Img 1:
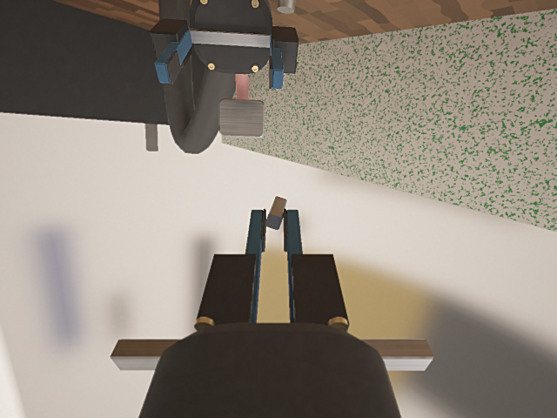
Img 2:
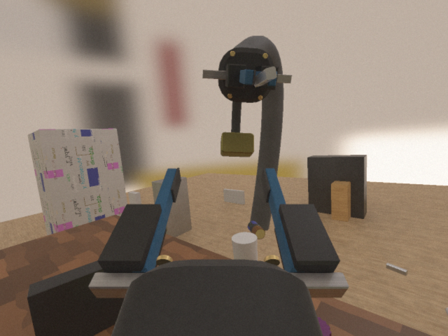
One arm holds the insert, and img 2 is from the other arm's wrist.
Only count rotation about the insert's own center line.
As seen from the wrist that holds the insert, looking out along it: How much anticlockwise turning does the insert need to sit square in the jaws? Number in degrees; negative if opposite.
18
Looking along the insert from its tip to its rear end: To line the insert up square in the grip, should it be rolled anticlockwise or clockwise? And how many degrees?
18° clockwise
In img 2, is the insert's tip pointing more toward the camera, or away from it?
Toward
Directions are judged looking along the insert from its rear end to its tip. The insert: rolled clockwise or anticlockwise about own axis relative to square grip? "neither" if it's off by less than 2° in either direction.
Clockwise
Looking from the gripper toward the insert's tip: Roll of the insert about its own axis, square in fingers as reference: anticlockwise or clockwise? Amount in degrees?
18° clockwise
